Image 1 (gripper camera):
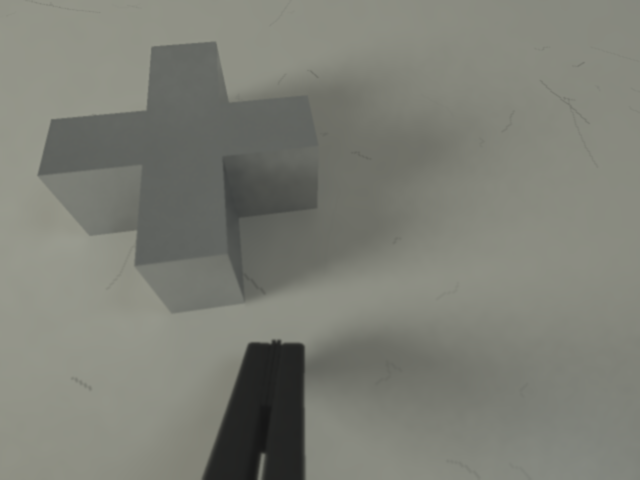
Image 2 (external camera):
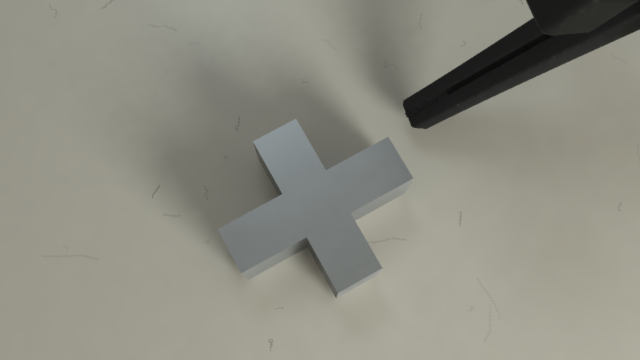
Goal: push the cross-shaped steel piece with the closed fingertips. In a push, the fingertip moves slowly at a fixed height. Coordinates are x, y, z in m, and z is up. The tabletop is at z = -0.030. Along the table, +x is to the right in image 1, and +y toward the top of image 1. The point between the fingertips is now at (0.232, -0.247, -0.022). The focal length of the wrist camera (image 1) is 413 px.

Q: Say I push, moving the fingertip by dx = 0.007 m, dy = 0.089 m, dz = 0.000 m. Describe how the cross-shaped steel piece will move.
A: It slides, and turns counterclockwise by about 25° (seen from above).

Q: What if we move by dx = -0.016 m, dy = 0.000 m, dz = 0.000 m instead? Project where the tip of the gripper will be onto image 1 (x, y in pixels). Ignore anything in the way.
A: (218, 360)

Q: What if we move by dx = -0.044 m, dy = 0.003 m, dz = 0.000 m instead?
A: (122, 347)

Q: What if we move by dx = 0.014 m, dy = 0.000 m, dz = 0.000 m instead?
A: (328, 360)
